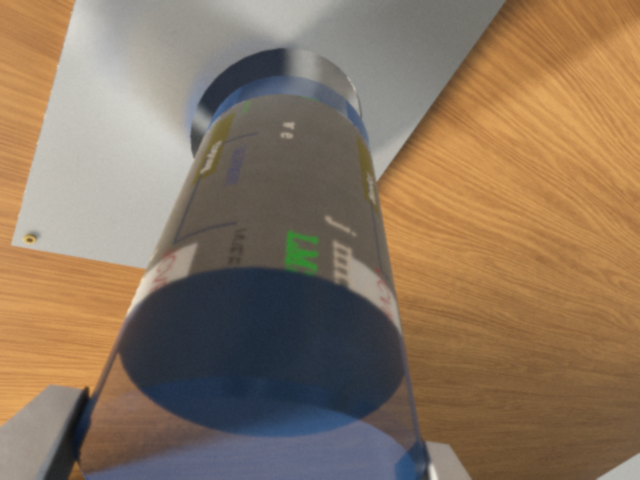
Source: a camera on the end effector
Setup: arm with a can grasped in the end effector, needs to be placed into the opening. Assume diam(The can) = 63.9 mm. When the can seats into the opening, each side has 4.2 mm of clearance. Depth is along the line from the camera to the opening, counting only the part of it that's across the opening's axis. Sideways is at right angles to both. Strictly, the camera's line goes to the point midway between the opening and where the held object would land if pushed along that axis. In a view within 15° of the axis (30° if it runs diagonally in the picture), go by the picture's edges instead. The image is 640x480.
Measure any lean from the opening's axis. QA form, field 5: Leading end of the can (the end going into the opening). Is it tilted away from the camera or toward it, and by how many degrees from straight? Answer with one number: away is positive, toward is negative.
9.8°

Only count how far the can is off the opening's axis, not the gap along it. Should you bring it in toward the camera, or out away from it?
In toward the camera

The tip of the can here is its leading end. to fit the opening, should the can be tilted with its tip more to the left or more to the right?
left

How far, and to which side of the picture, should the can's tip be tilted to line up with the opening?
16.2° to the left

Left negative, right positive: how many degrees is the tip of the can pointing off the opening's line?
16.2°
